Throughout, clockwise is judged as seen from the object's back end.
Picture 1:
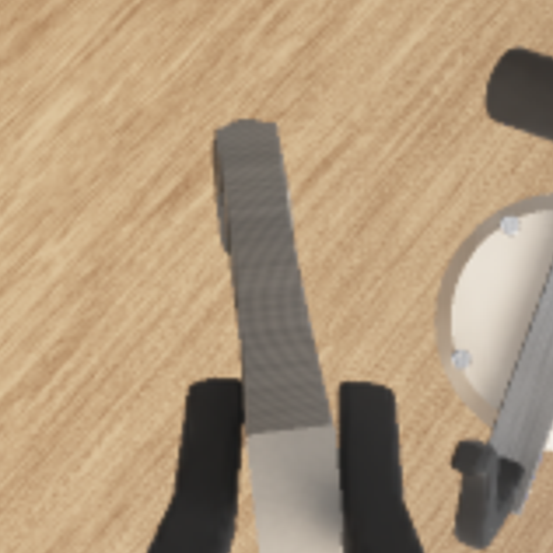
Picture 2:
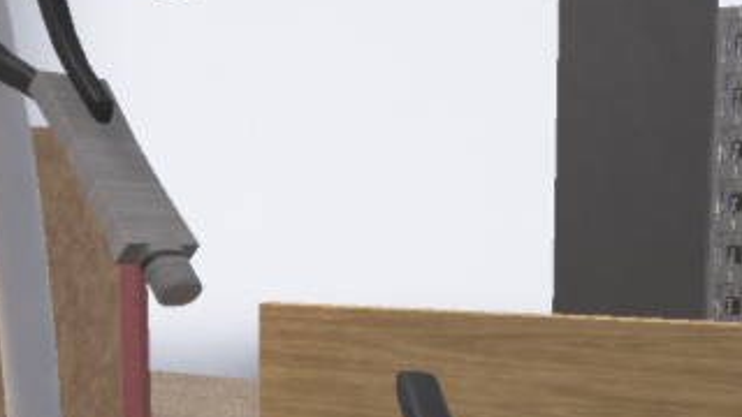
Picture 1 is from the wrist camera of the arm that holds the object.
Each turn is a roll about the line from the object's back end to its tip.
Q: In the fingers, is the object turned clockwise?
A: No
